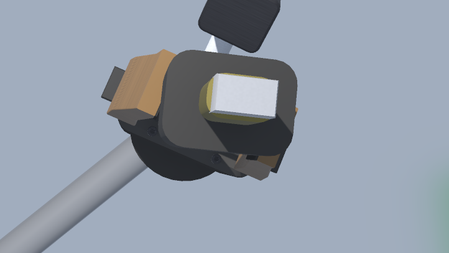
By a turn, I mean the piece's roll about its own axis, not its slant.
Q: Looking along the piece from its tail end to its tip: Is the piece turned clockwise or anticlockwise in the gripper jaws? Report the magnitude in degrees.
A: 17° clockwise
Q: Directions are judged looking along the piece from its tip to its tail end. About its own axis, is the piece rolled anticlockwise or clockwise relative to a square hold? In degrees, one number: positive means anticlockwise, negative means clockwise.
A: 17
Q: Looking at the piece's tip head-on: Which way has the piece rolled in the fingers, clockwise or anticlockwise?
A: Anticlockwise
